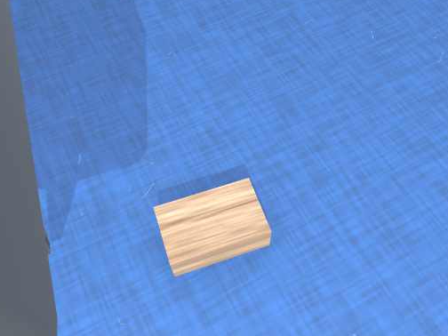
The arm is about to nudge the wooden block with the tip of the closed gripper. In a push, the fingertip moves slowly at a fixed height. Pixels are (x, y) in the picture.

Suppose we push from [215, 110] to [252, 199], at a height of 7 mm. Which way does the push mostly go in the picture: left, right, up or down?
down

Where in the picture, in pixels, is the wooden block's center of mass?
[212, 226]

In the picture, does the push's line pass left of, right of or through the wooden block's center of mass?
Right of it

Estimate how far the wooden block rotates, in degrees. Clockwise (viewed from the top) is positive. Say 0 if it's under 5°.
22
